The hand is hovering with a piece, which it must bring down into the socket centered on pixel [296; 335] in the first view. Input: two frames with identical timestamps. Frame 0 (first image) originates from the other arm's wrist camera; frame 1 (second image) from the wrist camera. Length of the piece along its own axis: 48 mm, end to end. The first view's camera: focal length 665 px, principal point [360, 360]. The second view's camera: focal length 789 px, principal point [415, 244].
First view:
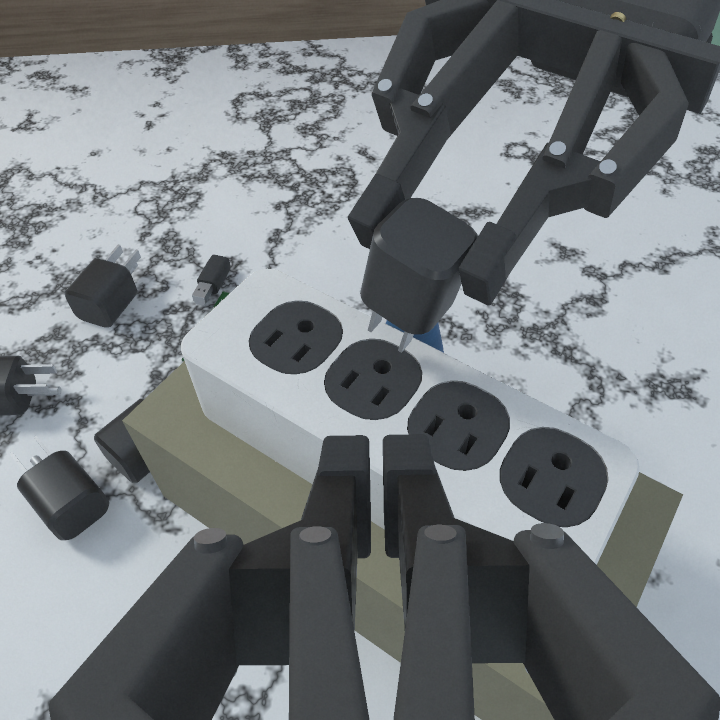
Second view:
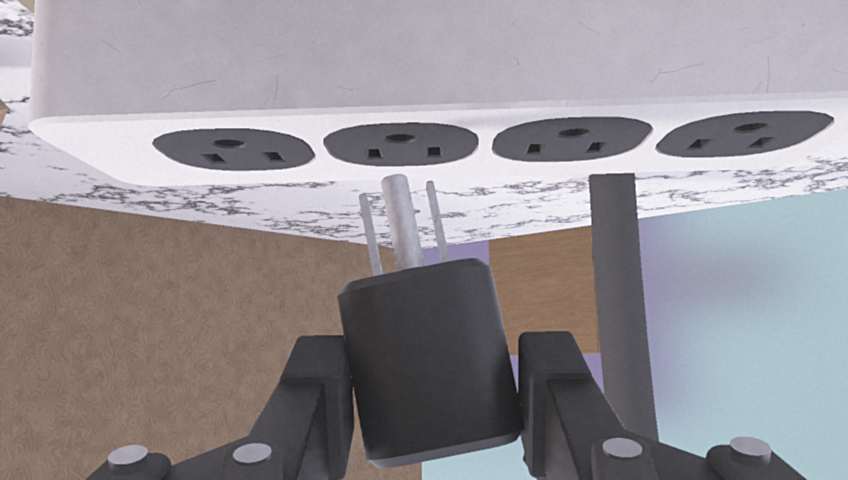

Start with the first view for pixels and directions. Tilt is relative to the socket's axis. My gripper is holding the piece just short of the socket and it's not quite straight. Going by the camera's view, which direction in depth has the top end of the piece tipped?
Toward the camera

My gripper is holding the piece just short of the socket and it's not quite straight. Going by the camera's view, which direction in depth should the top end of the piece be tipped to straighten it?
Away from the camera

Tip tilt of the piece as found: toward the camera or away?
As found, the tip is tilted 6° away from the camera.

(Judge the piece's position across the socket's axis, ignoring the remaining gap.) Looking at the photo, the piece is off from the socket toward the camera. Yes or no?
Yes

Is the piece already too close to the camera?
Yes

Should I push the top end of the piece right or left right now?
Left

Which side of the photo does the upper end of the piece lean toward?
The right.

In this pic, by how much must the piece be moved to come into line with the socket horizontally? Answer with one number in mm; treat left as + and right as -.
+36.3 mm

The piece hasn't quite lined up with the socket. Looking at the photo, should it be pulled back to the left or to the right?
It should be pulled back to the left.

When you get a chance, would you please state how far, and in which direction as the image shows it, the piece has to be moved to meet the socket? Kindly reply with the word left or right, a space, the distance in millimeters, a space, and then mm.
left 36.3 mm
